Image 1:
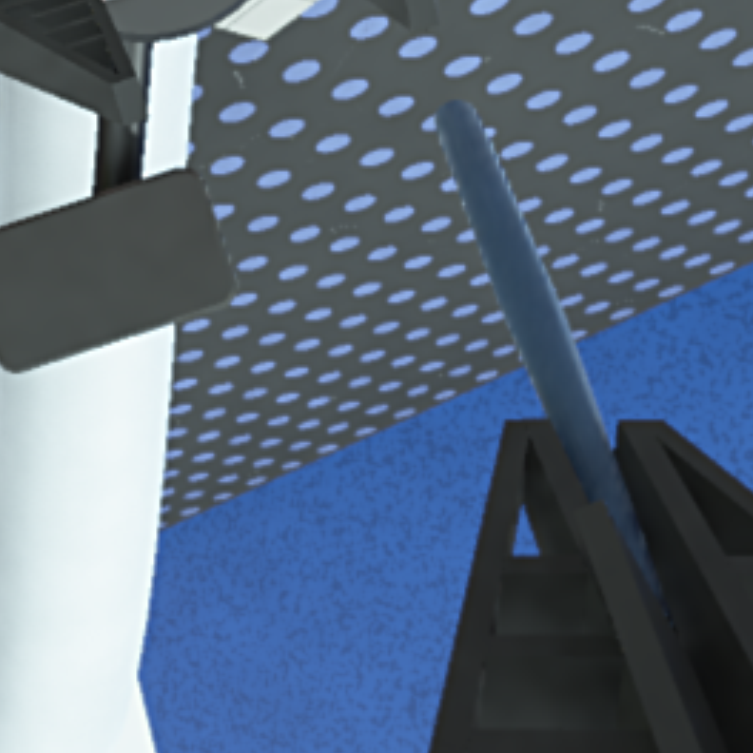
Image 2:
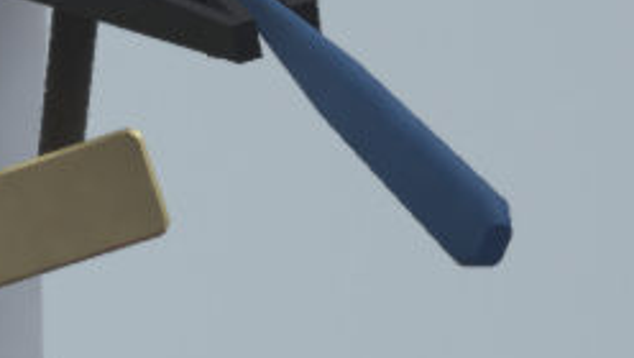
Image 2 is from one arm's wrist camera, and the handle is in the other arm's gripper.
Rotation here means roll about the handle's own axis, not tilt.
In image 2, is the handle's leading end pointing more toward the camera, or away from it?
toward

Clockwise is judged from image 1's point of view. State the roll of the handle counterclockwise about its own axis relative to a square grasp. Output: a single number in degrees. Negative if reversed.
29

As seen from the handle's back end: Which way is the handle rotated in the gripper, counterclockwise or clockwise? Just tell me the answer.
counterclockwise

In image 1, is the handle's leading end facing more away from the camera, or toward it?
away

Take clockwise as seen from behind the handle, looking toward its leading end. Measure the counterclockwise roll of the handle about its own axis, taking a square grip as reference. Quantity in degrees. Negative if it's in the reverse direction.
29

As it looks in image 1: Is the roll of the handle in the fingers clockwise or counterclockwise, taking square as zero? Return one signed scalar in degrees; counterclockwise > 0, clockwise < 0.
29
